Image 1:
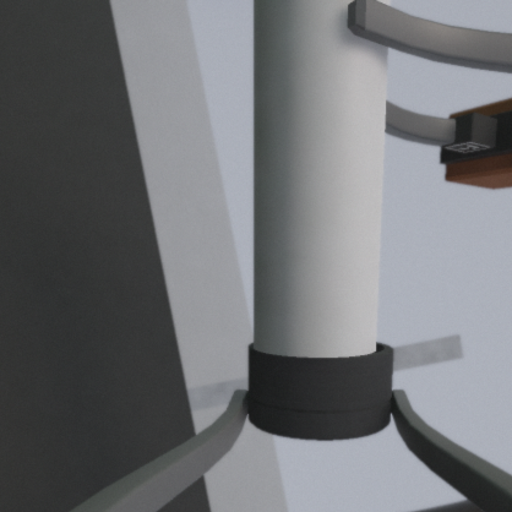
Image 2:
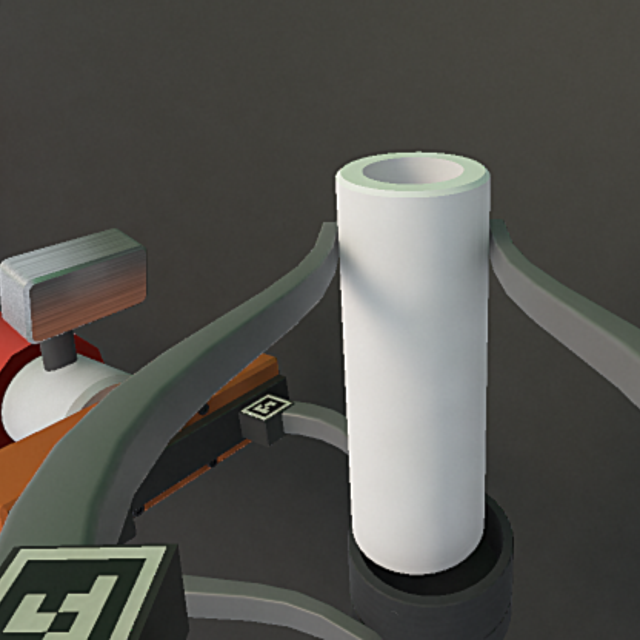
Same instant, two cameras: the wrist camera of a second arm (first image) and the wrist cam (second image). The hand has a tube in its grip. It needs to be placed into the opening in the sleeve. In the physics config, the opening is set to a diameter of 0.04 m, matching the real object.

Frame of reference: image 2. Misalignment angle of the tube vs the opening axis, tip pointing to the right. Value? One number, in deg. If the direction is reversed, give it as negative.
0
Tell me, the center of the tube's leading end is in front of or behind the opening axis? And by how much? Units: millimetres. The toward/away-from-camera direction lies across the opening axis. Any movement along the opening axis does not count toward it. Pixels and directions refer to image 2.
4.9 mm behind
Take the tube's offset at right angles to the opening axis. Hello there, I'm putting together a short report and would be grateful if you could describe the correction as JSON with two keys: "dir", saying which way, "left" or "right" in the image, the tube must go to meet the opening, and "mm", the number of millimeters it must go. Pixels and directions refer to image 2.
{"dir": "right", "mm": 3.4}
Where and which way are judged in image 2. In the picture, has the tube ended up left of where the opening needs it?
Yes
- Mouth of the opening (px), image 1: (320, 345)
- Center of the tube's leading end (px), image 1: (314, 347)
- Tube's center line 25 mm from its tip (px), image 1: (316, 264)
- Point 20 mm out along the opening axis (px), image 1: (322, 281)
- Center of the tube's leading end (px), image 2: (418, 519)
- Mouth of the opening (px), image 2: (430, 533)
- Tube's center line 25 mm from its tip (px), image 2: (417, 443)
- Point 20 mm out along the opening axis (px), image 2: (429, 472)
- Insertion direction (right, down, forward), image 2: [0.01, 0.96, 0.28]
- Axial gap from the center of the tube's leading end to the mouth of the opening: 0.2 mm
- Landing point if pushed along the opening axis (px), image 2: (418, 519)
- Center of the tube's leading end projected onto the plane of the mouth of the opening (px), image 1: (314, 348)
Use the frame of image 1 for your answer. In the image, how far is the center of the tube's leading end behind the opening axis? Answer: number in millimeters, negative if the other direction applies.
-5.7
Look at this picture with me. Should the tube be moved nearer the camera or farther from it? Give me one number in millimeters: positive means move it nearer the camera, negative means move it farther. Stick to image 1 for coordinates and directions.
-5.7 mm
